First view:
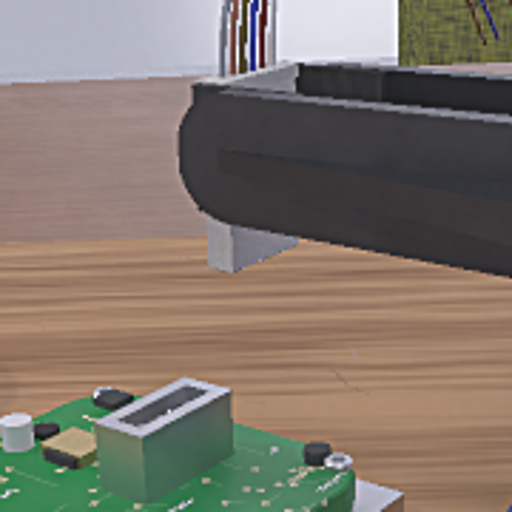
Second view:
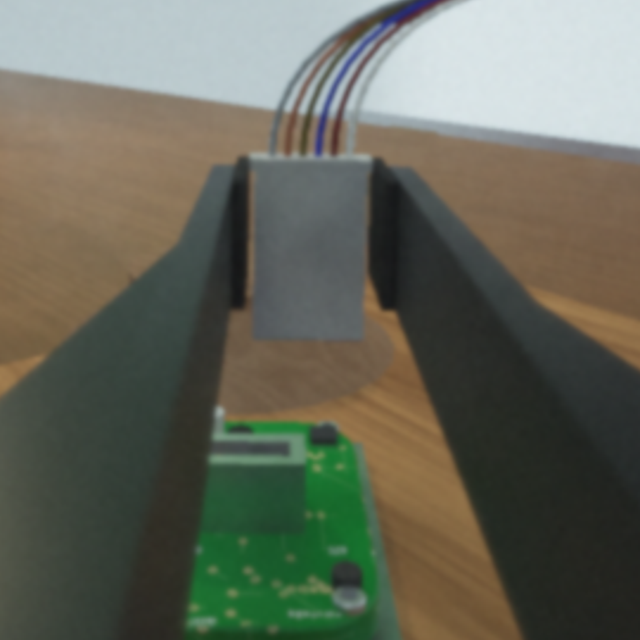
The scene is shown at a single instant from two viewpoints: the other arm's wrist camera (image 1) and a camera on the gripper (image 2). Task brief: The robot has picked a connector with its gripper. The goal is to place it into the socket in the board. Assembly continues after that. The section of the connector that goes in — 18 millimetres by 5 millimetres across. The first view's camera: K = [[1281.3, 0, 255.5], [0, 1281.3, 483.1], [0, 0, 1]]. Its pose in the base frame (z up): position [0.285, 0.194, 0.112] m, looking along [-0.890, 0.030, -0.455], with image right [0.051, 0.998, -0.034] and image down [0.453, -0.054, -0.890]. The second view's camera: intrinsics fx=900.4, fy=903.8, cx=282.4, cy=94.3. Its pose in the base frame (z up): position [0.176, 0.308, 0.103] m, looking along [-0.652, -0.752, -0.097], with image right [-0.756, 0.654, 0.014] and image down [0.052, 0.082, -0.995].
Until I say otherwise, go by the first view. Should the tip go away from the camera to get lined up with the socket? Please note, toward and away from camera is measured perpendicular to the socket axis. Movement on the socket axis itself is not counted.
no
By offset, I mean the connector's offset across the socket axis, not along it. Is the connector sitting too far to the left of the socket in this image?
No
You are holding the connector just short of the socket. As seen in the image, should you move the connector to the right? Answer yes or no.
No
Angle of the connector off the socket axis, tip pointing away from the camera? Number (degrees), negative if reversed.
0
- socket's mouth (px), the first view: (164, 405)
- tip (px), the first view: (254, 257)
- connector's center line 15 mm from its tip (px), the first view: (251, 166)
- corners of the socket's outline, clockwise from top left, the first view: (115, 420), (186, 384), (210, 391), (140, 427)
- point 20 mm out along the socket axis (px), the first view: (156, 296)
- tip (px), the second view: (307, 335)
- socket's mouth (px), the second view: (239, 448)
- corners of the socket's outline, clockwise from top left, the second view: (189, 440), (290, 441), (290, 456), (186, 455)
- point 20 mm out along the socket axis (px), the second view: (240, 340)
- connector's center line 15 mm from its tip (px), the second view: (308, 246)
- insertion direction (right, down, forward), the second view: [-0.01, 1.00, 0.10]
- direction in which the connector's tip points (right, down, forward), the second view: [-0.01, 1.00, 0.10]
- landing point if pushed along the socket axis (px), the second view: (304, 484)
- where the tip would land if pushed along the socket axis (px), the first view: (259, 398)
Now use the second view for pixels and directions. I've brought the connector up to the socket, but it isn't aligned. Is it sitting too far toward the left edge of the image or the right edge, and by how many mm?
The right edge, 11.5 mm
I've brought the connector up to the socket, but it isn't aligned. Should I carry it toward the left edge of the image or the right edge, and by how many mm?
The left edge, 11.5 mm
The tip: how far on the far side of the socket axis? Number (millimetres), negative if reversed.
-12.2
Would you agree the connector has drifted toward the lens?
Yes
